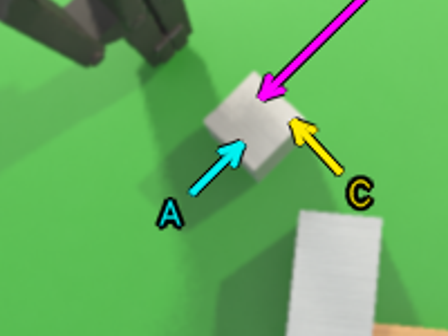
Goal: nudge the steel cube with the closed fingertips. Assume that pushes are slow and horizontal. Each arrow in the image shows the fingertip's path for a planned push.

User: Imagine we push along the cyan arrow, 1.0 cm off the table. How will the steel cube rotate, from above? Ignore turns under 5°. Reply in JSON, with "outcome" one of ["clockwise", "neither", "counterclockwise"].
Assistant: {"outcome": "neither"}
